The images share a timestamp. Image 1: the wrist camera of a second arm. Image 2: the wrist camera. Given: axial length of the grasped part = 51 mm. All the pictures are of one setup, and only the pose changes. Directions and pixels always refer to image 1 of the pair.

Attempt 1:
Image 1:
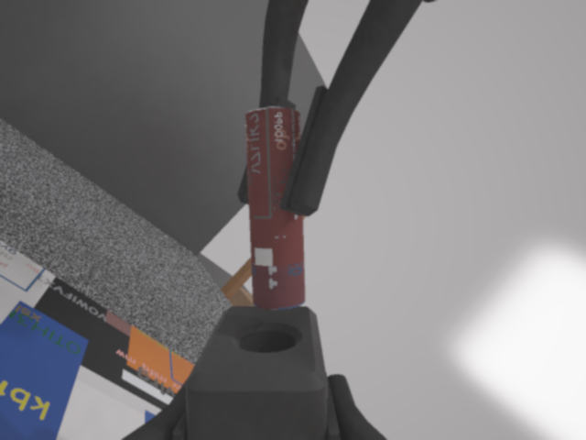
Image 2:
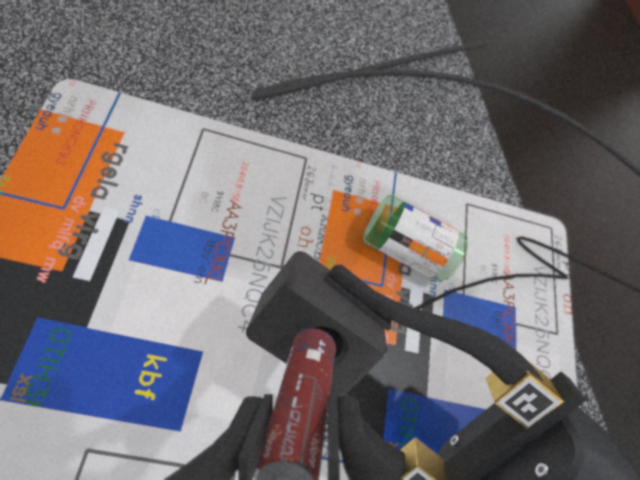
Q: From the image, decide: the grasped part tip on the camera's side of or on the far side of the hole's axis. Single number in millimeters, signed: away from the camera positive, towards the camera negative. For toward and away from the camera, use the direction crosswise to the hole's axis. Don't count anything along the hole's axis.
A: 5

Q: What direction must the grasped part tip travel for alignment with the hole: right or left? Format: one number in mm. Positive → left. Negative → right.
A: 3
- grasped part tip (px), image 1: (279, 302)
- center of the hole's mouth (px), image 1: (267, 336)

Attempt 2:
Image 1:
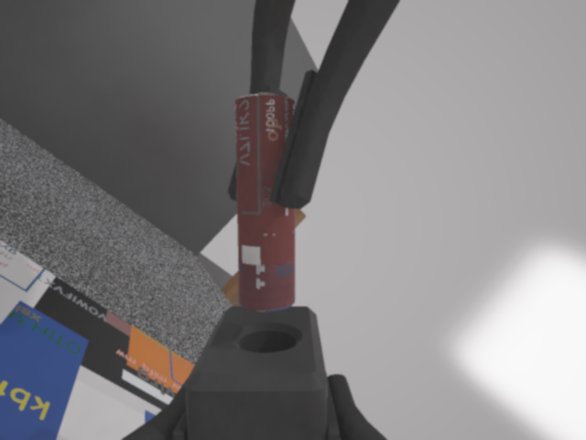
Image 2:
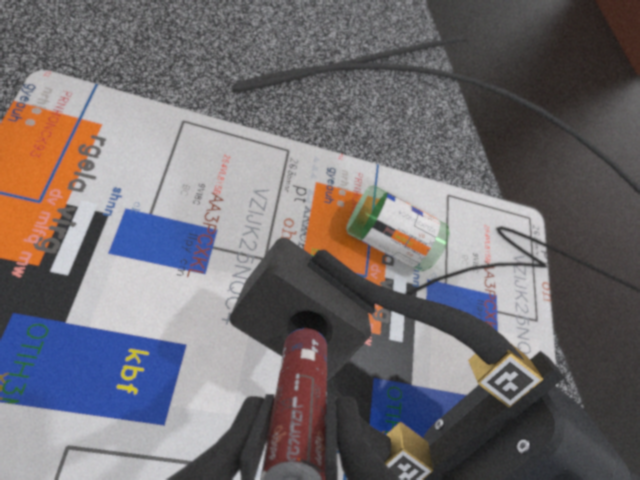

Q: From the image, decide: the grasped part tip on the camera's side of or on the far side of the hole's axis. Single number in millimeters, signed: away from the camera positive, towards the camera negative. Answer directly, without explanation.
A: 0

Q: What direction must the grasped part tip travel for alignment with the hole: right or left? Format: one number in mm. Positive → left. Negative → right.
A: 0
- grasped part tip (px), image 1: (267, 302)
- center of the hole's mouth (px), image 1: (267, 336)
